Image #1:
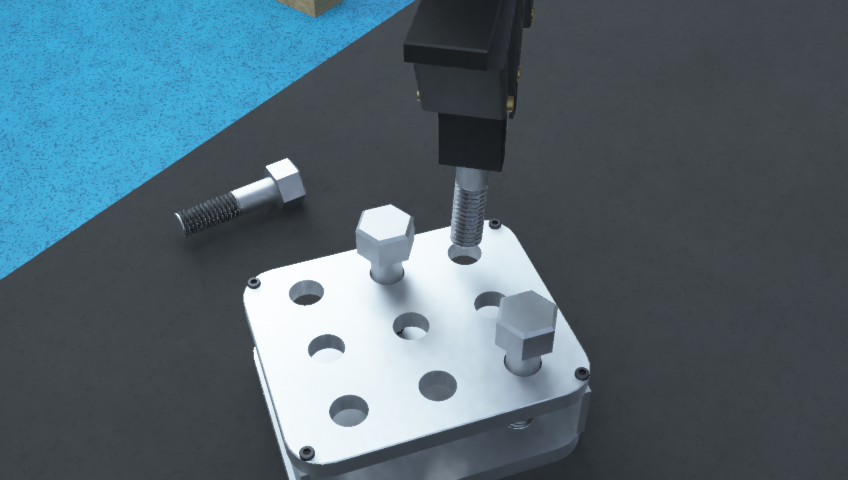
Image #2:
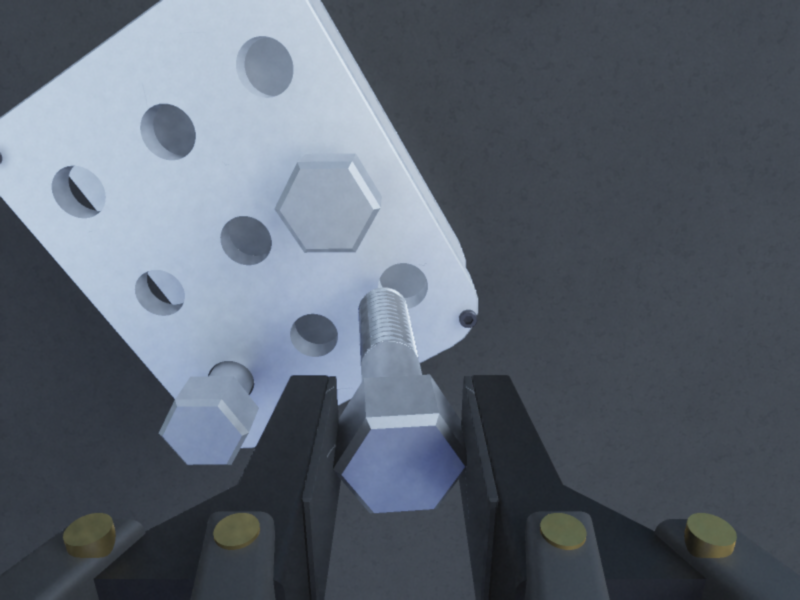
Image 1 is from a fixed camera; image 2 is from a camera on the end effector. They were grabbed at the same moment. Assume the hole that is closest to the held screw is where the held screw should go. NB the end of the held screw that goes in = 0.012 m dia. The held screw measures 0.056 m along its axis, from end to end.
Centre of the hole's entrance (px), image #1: (464, 252)
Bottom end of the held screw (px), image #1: (465, 238)
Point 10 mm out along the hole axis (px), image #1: (465, 233)
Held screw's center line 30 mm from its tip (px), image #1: (473, 172)
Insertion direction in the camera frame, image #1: [0.00, 0.72, 0.70]
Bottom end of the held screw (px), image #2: (382, 308)
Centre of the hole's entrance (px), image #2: (403, 286)
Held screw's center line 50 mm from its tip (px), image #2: (400, 443)
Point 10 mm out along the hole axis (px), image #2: (403, 301)
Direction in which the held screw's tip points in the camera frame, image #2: [-0.08, -0.42, 0.90]
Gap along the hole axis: 12 mm
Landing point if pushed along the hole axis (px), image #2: (384, 290)
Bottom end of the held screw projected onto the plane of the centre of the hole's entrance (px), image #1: (465, 262)

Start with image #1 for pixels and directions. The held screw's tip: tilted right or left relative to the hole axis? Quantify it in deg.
Left, 3 degrees

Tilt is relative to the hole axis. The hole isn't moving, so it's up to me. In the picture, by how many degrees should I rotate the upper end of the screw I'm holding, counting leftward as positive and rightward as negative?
3°

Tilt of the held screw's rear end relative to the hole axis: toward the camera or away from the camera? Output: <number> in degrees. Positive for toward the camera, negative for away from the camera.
-4

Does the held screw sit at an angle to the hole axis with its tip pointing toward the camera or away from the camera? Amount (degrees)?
Toward, 4 degrees

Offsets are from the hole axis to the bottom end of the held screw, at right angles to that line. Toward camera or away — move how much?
5 mm away from the camera.

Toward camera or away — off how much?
5 mm toward the camera.

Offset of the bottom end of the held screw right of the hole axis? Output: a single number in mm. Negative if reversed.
0
